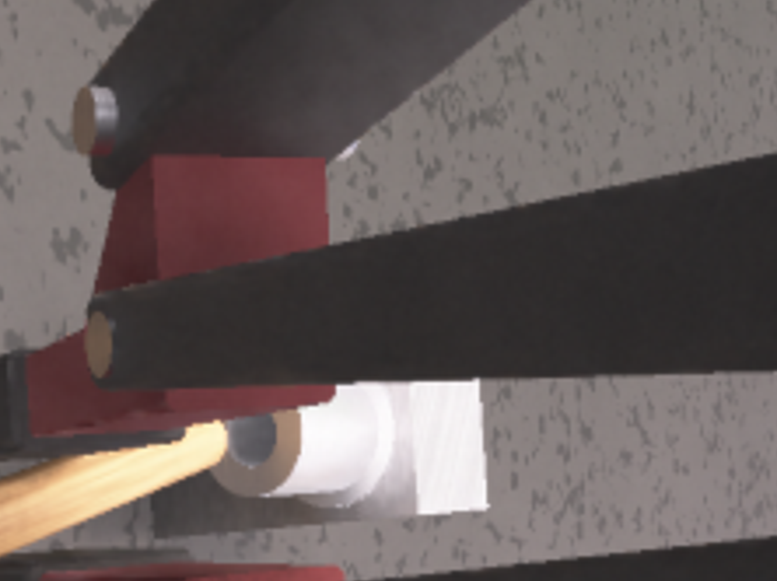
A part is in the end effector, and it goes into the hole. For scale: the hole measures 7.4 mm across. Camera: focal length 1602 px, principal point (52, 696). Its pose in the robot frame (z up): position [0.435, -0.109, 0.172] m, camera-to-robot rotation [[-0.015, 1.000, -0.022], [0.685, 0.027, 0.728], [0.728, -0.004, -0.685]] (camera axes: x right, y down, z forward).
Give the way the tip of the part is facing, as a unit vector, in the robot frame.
[-0.35, 0.93, -0.08]
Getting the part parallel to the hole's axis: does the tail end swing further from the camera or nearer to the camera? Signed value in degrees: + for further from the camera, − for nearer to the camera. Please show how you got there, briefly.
Tip at (199, 437)
30 mm back along its center line: (44, 499)
If it were straight, that would be at (15, 442)
The difference has a component of 22.3 px nearer to the camera
At about 7.27 px/mm, that's 22.3 / 7.27 = 3.1 mm
Its tail end leans asin(3.1 / 30) = 6° that way, so its tip points further from the camera
Answer: 6
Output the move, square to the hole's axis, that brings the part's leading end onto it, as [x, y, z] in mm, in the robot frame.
[0.0, 0.0, 1.1]
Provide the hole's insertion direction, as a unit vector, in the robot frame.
[-0.16, 0.99, 0.00]
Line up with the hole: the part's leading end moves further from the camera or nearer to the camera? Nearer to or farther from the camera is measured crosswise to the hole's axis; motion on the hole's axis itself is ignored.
Nearer
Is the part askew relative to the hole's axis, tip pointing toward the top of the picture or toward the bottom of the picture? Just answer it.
Up
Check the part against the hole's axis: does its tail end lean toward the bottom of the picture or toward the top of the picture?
Down
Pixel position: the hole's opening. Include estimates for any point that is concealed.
(250, 434)
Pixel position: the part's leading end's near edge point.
(225, 436)
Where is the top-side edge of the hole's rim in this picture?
(250, 402)
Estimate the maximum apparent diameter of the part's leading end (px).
62
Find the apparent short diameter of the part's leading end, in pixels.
52
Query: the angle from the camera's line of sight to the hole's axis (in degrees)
36
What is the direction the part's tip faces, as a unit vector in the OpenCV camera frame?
[0.58, -0.33, 0.74]
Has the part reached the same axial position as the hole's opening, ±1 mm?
No
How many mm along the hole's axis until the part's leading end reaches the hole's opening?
8.5 mm
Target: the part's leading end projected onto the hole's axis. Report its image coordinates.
(206, 436)
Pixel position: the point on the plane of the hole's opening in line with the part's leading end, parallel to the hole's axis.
(243, 436)
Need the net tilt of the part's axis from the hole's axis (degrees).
12
